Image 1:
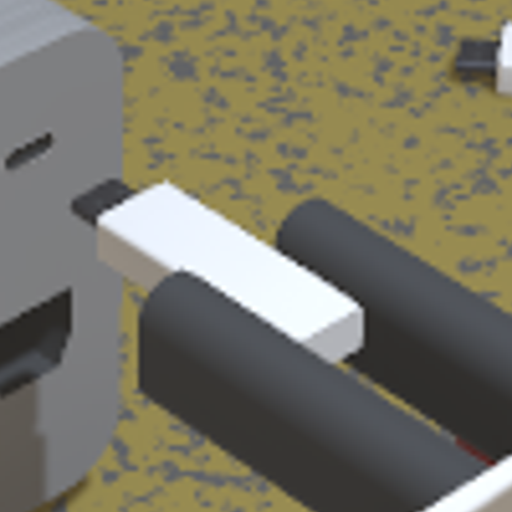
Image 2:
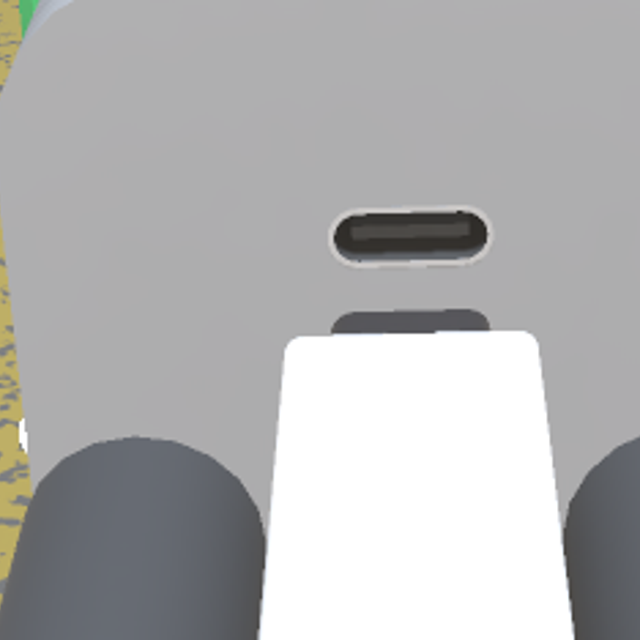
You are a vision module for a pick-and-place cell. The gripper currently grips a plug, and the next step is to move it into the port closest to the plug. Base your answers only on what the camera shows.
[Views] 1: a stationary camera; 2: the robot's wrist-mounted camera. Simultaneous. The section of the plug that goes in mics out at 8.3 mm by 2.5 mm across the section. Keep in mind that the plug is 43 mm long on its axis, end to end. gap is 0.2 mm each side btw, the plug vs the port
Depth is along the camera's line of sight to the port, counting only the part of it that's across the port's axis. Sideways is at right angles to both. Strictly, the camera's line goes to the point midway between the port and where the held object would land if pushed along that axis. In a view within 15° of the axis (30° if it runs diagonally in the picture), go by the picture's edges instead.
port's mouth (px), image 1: (29, 152)
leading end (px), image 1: (93, 194)
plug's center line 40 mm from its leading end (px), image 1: (313, 336)
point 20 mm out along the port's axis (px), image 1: (133, 219)
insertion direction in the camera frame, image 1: [-0.69, -0.35, 0.63]
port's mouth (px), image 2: (410, 236)
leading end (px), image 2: (410, 330)
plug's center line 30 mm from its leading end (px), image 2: (415, 634)
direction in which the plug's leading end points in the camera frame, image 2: [0.06, -0.54, 0.84]
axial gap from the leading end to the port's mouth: 12.5 mm
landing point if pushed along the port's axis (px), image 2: (409, 238)
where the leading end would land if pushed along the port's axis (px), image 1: (28, 153)
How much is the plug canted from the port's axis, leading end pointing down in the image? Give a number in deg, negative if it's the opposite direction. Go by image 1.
0
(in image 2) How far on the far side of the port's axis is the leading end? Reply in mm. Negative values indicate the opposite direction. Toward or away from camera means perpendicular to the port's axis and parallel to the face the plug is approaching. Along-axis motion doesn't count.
+0.1
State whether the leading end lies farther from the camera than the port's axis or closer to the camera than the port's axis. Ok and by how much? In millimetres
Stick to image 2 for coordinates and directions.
farther, 0.1 mm
